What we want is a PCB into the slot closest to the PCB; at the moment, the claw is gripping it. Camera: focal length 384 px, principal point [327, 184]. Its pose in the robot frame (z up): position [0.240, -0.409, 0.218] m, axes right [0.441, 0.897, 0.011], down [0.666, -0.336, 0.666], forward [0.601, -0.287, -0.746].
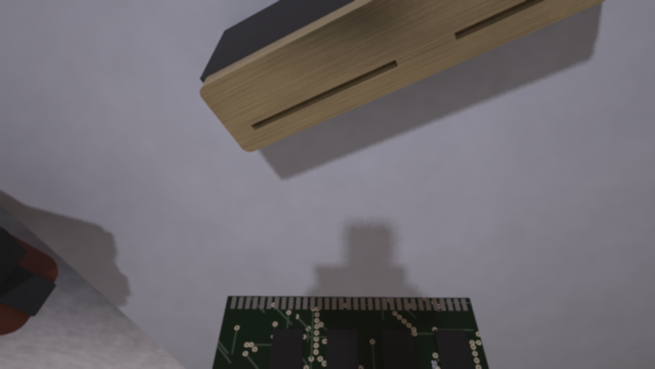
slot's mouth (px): [320, 97]
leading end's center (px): [348, 297]
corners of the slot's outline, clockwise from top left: [250, 125], [395, 59], [397, 66], [254, 130]
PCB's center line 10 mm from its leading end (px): [349, 332]
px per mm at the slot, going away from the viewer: 2.1
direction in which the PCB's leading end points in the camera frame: [0.01, -0.70, 0.71]
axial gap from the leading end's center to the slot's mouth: 89.1 mm
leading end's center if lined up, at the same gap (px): [319, 268]
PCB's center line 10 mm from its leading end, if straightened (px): [350, 331]
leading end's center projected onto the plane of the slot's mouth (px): [338, 124]

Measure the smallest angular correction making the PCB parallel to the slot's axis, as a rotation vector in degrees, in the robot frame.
[-2, -2, 0]

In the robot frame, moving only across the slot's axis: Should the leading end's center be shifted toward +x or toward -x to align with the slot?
-x

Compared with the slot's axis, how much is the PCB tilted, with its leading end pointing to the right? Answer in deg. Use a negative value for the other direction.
1

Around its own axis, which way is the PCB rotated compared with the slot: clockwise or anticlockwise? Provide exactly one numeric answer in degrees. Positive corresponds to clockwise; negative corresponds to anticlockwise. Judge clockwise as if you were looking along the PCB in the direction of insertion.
26

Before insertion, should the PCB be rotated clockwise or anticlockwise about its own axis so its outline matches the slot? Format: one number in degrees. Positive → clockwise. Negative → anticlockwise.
-26

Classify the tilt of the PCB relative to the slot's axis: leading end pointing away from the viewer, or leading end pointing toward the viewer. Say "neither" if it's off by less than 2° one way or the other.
toward

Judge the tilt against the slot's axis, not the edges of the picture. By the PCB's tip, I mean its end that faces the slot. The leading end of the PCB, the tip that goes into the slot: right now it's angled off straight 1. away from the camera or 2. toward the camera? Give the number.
2

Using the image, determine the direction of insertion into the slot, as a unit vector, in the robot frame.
[0.00, 0.00, -1.00]

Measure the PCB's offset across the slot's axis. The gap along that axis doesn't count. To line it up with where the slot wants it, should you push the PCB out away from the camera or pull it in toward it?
Pull in
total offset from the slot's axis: 16.0 mm
